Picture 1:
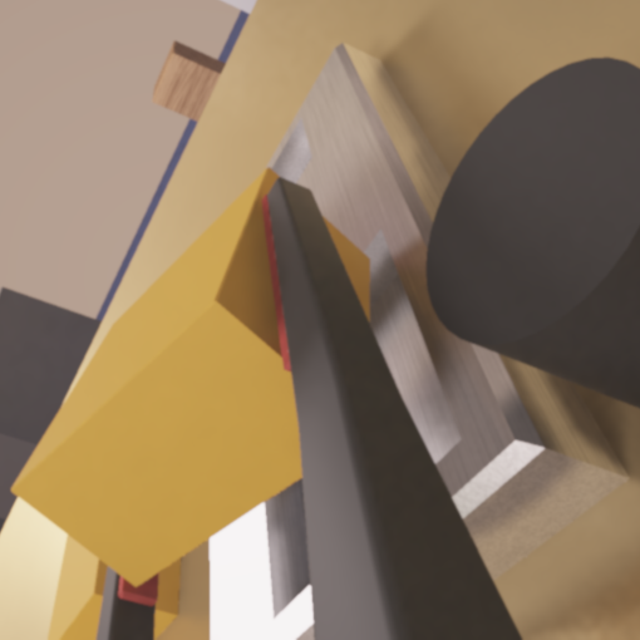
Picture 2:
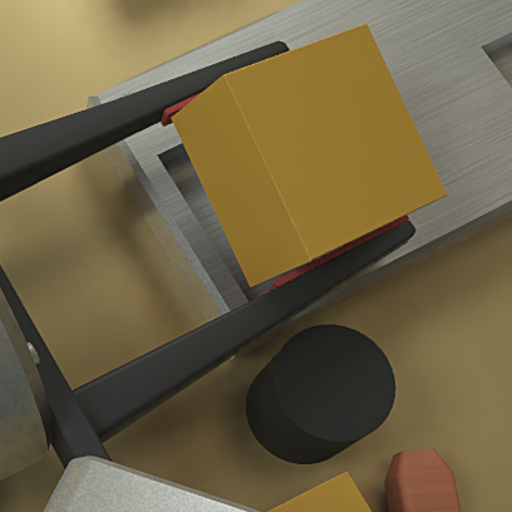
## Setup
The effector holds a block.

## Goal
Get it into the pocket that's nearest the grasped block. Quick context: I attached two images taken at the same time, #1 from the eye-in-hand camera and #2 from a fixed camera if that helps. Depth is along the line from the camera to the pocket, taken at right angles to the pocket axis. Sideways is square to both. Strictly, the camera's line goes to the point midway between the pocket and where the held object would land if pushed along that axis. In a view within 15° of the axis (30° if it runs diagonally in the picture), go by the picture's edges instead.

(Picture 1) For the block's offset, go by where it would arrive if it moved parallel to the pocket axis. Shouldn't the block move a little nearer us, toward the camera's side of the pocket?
No
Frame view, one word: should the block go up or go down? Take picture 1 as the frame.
up
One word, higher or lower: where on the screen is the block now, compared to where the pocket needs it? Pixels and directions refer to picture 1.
lower
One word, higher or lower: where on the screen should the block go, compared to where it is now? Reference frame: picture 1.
higher
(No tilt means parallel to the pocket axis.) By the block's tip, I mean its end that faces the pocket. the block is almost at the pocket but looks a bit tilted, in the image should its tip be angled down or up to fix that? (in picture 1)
its tip should be angled up.
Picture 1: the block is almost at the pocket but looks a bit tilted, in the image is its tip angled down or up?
its tip is angled down.
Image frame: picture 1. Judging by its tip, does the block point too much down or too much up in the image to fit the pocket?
down
